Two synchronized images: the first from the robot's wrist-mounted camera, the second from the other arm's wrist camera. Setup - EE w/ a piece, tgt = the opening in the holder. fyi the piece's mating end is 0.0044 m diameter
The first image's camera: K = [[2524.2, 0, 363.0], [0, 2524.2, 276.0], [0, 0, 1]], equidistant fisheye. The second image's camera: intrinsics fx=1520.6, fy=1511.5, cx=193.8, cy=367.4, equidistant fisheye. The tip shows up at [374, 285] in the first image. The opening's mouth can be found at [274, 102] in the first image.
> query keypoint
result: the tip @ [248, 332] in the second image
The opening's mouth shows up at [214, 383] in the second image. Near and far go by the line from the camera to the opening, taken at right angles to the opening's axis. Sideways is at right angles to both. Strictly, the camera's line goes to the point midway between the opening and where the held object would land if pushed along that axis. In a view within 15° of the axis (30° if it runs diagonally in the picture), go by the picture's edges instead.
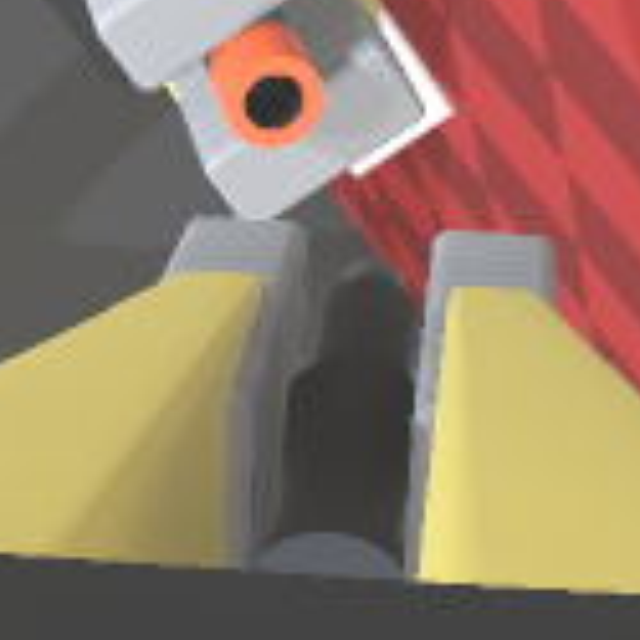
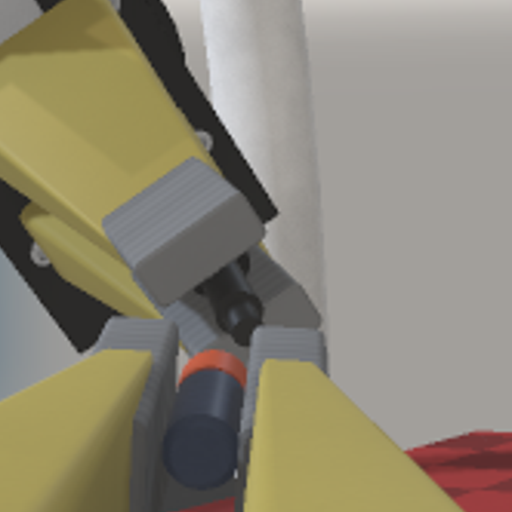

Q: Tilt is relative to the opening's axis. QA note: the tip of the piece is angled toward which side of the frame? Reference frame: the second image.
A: Right
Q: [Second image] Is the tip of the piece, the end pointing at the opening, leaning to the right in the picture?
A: Yes
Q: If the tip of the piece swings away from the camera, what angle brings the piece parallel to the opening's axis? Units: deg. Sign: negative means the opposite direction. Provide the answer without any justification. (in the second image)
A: -9
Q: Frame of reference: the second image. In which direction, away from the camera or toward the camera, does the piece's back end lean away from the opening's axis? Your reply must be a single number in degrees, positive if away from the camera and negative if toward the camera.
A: -9
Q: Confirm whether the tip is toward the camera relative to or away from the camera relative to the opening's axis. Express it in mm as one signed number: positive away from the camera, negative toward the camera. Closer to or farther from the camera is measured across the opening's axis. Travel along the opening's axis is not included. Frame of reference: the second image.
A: 0.2
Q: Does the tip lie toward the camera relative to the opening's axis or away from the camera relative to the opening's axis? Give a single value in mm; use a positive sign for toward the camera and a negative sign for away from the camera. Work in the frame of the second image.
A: -0.2
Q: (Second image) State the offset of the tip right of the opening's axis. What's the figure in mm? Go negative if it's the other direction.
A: 2.9
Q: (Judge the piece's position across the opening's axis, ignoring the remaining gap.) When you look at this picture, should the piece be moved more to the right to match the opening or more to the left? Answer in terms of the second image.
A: left
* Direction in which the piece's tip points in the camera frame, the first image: [0.06, -0.39, 0.92]
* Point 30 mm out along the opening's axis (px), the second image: [227, 317]
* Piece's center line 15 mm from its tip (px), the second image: [225, 284]
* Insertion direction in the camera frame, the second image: [-0.07, 0.28, -0.96]
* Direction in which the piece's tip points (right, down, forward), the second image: [0.18, 0.45, -0.87]
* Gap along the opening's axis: 25.0 mm
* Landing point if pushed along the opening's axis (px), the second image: [240, 389]
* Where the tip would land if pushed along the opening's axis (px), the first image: [299, 125]
